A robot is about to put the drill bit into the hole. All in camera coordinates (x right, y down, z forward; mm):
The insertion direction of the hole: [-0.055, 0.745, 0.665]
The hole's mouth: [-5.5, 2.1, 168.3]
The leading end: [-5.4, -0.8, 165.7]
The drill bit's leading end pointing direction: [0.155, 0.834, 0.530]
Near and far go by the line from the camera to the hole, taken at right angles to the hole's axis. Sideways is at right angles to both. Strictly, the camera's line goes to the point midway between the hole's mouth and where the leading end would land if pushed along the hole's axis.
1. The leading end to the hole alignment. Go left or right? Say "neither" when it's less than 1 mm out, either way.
neither

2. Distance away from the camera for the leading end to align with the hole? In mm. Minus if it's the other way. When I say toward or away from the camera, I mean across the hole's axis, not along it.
0.0

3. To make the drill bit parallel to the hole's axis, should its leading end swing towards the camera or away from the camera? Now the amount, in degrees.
9.4° away

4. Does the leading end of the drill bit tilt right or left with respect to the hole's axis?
Right
